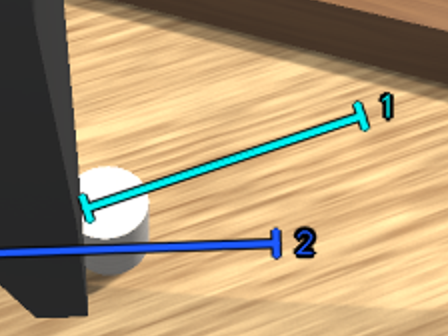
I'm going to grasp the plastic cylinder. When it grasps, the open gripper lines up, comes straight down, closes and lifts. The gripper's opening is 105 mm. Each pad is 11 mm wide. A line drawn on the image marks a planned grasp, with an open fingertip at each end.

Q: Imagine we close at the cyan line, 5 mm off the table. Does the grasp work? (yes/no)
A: no
